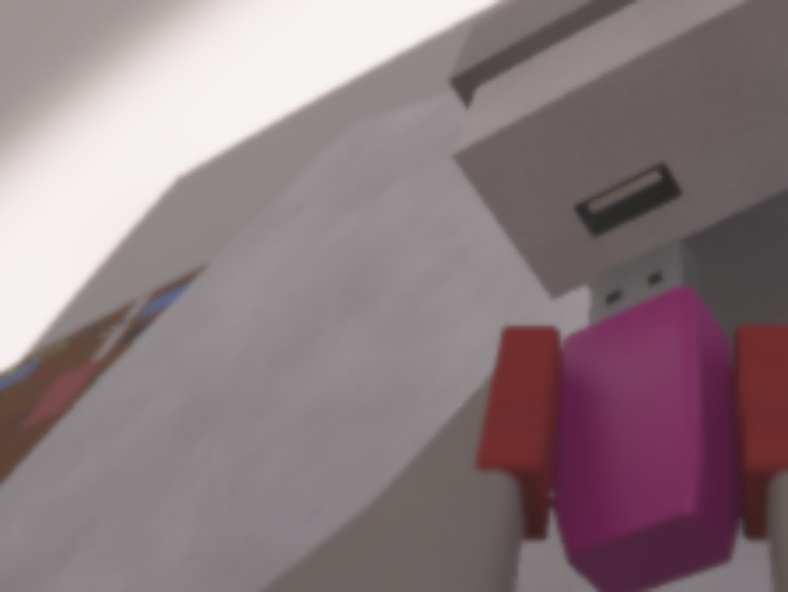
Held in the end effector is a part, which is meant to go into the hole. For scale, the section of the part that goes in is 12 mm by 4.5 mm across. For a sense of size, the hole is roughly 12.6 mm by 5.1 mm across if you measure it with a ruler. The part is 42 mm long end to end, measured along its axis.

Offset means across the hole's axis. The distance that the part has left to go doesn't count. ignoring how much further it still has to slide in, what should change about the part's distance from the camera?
make it closer
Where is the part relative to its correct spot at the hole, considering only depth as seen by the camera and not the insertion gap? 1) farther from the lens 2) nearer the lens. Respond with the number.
1
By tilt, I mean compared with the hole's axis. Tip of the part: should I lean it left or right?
Right.
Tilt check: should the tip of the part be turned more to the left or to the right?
right
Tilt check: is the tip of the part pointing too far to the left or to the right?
left
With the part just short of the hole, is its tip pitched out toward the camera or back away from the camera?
Out toward the camera
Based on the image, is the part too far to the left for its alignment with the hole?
No
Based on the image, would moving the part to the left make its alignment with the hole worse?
No
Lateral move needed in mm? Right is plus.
-2 mm
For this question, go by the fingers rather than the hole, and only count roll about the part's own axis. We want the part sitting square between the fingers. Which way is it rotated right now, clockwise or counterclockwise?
Right now it's rotated counterclockwise, by 28.8°.
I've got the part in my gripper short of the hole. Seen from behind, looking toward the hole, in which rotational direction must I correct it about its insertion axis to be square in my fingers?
Clockwise
